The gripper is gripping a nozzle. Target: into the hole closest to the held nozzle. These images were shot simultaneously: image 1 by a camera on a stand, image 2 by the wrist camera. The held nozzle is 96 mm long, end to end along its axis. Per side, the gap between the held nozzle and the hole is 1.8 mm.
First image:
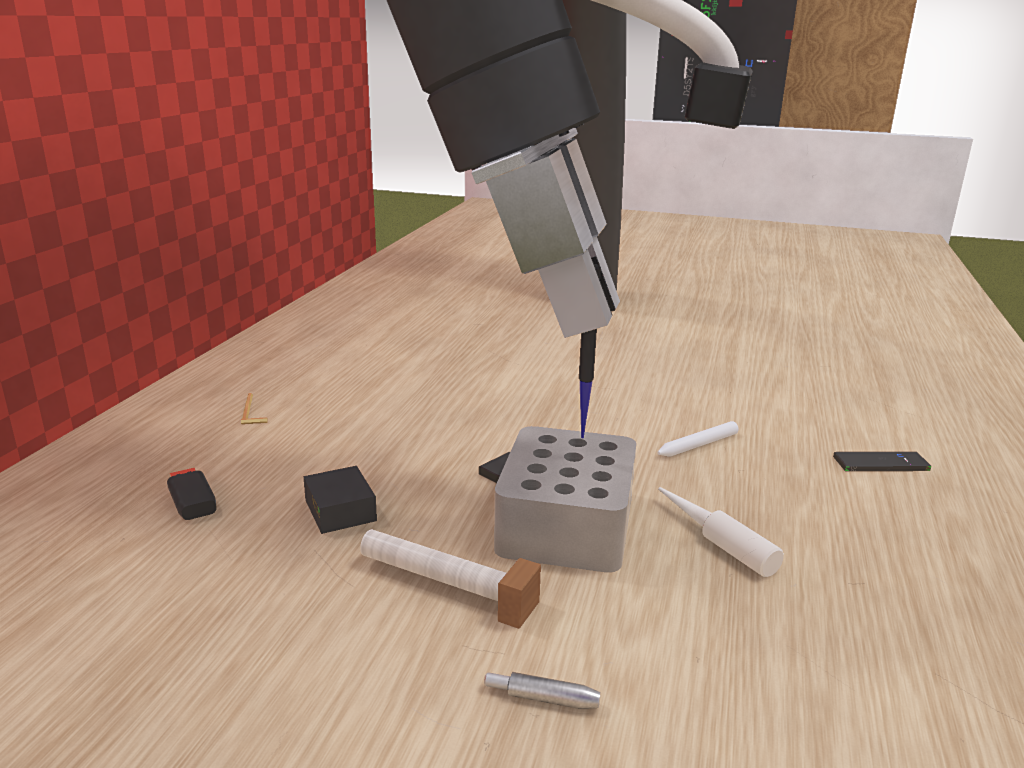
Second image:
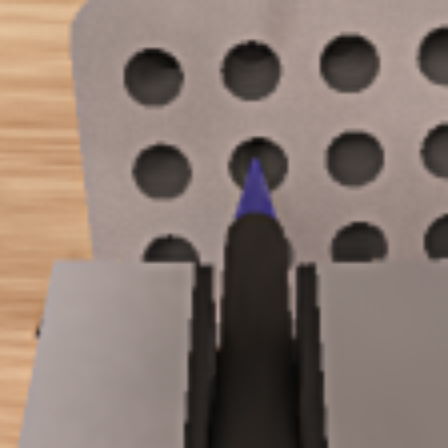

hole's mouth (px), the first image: x=573, y=457
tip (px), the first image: x=582, y=438
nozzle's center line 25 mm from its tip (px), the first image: x=585, y=396
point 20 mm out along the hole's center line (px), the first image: x=575, y=424
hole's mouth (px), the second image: x=258, y=166
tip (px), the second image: x=255, y=163
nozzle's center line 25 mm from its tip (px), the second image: x=255, y=214
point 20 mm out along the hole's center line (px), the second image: x=258, y=202
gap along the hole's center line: 12.1 mm
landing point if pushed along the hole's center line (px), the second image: x=255, y=143
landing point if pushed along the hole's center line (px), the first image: x=581, y=457
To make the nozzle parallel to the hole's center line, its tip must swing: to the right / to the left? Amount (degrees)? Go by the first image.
0°
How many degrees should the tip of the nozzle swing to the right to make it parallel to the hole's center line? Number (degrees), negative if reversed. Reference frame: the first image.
0
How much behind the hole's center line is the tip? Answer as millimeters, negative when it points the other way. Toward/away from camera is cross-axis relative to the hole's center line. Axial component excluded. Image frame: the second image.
-4.2
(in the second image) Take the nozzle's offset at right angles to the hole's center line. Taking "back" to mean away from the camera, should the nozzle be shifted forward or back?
back
